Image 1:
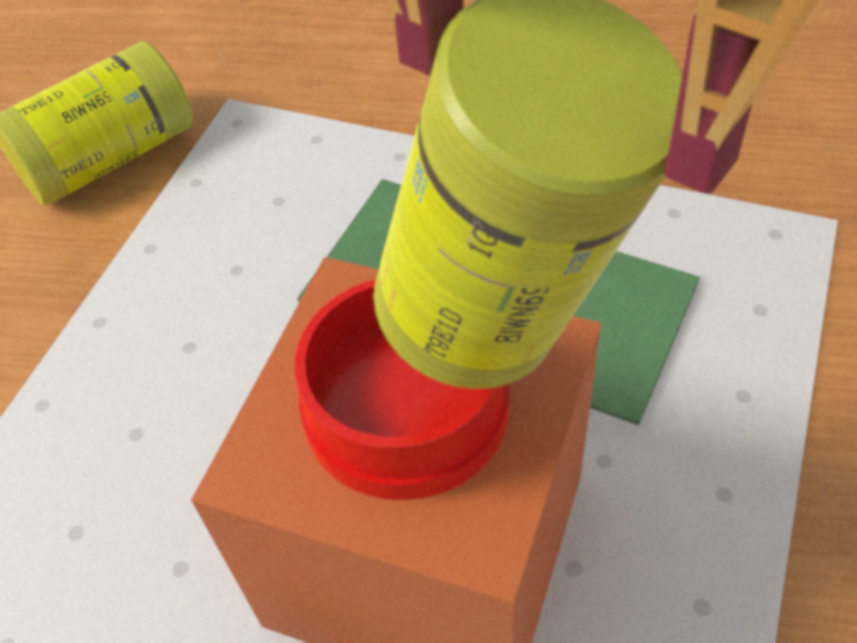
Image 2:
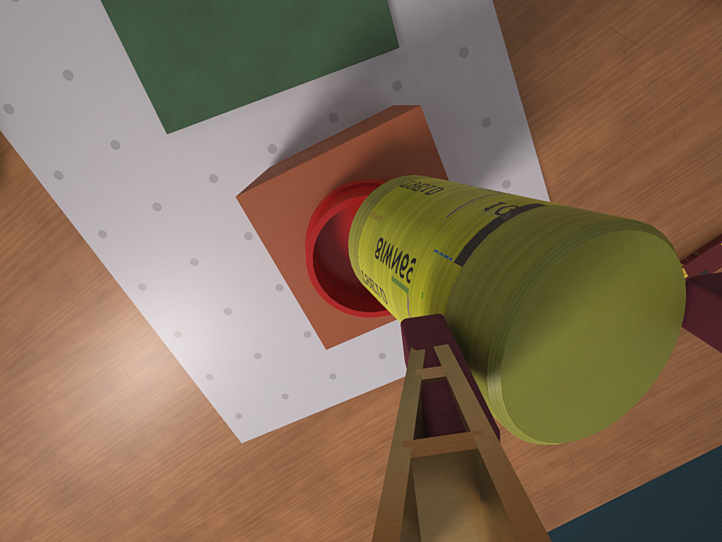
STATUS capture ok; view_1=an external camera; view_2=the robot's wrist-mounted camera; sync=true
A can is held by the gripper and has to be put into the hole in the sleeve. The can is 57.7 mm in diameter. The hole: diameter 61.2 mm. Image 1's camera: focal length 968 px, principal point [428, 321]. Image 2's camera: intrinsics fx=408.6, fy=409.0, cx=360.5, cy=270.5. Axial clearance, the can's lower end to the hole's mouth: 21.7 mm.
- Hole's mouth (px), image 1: [398, 355]
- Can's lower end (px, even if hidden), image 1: [466, 305]
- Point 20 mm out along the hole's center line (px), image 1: [392, 317]
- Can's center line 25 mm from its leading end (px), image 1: [485, 263]
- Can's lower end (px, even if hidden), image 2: [407, 239]
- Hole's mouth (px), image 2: [371, 259]
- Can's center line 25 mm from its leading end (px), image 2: [434, 254]
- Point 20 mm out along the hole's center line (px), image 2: [374, 274]
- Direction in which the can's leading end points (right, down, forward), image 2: [-0.33, -0.30, 0.89]
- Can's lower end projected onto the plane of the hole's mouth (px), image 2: [400, 226]
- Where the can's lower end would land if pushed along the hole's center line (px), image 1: [468, 346]
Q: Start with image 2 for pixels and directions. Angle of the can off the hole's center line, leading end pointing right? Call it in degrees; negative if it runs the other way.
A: -17
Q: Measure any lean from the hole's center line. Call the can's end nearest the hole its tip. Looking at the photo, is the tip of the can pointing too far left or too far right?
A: It's pointing too far left.
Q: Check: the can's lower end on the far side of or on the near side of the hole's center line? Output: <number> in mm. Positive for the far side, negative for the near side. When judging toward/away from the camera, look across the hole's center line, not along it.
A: -12
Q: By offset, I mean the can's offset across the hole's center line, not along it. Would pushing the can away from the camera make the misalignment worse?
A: No
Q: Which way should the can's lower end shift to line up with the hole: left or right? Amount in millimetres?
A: 19 mm left
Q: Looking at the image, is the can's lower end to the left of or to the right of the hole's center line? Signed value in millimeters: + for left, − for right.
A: -19
